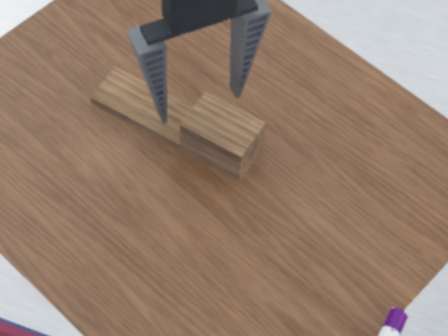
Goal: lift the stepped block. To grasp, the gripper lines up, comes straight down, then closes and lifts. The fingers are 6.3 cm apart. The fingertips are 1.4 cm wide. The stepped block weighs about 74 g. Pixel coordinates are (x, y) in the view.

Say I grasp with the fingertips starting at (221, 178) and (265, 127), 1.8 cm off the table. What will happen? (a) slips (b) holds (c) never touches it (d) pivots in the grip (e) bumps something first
b
